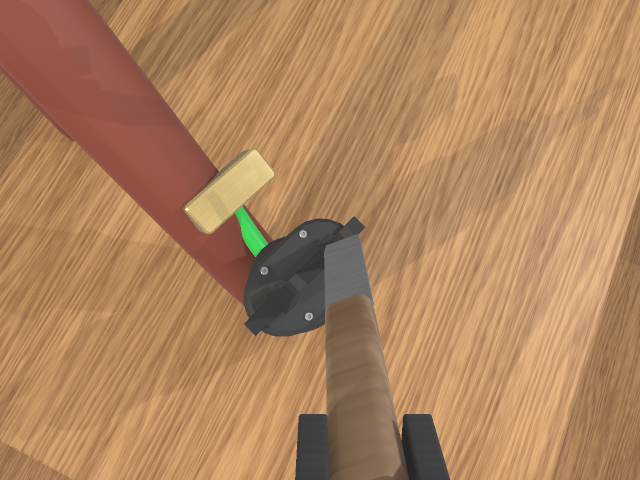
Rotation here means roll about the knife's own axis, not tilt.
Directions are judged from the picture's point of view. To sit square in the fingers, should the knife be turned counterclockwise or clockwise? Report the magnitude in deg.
clockwise, 21 degrees

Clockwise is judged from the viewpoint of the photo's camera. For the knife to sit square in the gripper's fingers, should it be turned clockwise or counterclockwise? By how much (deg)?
clockwise, 21 degrees

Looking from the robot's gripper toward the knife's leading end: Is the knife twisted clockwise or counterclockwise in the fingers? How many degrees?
counterclockwise, 21 degrees
